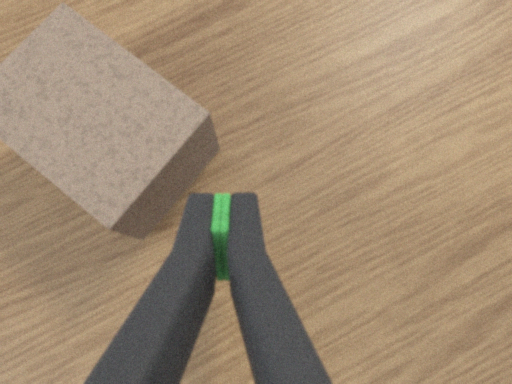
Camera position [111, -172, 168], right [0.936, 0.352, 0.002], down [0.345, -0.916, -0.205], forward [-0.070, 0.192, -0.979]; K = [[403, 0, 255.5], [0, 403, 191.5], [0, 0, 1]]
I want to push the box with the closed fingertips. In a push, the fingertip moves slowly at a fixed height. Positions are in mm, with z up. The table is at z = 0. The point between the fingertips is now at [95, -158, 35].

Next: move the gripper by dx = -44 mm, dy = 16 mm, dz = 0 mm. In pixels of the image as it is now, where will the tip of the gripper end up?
[123, 133]

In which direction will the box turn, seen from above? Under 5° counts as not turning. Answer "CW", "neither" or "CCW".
neither
